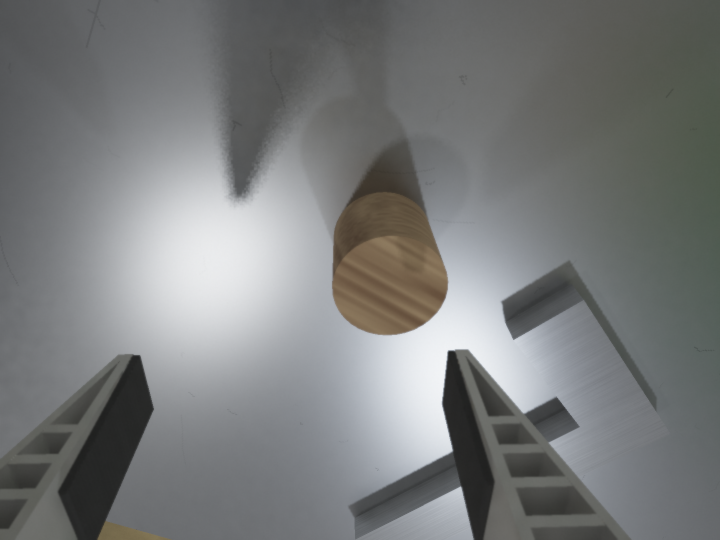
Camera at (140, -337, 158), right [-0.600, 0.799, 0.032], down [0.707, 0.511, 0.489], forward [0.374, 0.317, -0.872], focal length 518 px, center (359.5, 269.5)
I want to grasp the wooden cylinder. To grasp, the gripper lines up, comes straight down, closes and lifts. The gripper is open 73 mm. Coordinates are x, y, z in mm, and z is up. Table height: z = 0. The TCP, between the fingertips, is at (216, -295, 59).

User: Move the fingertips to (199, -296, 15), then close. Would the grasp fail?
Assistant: No.

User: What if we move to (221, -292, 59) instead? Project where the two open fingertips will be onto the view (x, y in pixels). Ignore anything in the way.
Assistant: (150, 398) and (440, 393)

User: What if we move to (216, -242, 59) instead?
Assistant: (324, 466) and (583, 460)

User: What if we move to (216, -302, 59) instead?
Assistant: (123, 370) and (424, 365)

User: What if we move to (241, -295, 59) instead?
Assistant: (105, 441) and (381, 436)
